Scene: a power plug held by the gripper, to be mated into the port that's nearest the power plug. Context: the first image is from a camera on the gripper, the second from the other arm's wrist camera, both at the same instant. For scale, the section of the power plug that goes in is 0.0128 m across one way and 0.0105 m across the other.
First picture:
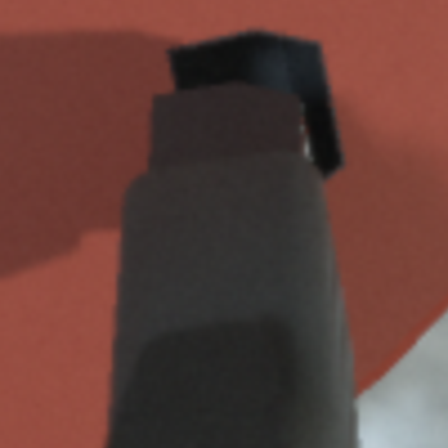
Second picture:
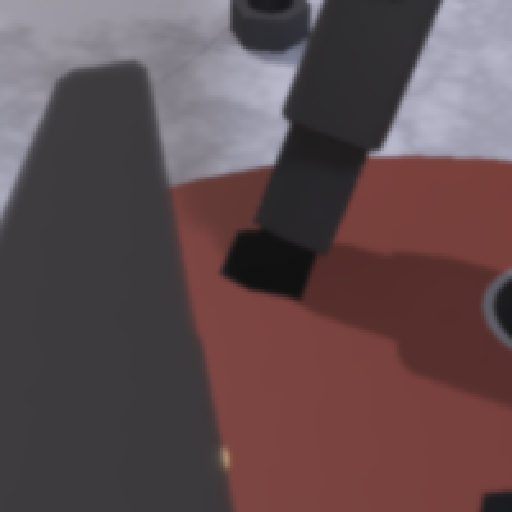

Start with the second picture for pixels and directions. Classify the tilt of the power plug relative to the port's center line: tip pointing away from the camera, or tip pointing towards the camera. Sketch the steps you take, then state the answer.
If it were straight, the power plug would be seen about 52° from end-on
It's seen about 71° from end-on
Its back end leans 71 - 52 = 19° away from the camera, so its tip points towards the camera
So: towards
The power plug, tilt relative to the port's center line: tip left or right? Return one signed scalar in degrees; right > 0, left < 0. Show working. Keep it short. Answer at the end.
Tip at x=295, y=227
30 mm back along its center line: x=377, y=17
If it were straight, that would be at x=305, y=32
The difference has a component of 73.5 px right
At about 8.26 px/mm, that's 73.5 / 8.26 = 8.9 mm
Its back end leans asin(8.9 / 30) = 17° that way, so its tip points left
So: -17
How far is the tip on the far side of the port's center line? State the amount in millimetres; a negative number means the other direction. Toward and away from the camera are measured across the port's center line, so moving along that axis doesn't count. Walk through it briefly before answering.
The second picture: tip at x=295, y=227, port at x=270, y=259
The first picture: tip at x=238, y=157, port at x=260, y=121
Let g be the gap along the axis, d the offset away from the second picture's camera, and s the offset to the right in the second picture
s ≈ 3.1 mm
In the second picture it looks 4.4 mm out along the axis: 0.77 g + 0.63 d - 0.01 s = 4.4
In the first picture it looks 0.2 mm out along the axis: 0.23 g + 0.84 d - 0.5 s = 0.2
Solving: g = 5.2 mm, d = 0.7 mm
So: 0.7
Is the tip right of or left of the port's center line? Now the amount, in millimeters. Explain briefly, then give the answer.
Tip at x=295, y=227, port at x=270, y=259
Gap along the axis ≈ 5.1 mm
Pushed straight in, it lands at x=293, y=257
Its miss has a component of 23.6 px right
Scale that way ≈ 7.52 px/mm
Offset = 23.6 / 7.52 = 3.1 mm
So: 3.1 mm right
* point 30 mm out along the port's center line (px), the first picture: x=348, y=183
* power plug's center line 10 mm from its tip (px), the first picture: x=239, y=231
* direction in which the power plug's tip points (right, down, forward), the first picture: [0.05, -0.63, 0.77]
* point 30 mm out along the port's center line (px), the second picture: x=277, y=71
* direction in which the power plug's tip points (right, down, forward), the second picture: [-0.28, 0.89, 0.37]
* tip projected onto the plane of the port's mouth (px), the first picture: x=226, y=147
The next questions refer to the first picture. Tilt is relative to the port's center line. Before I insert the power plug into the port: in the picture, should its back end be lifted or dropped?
Lifted
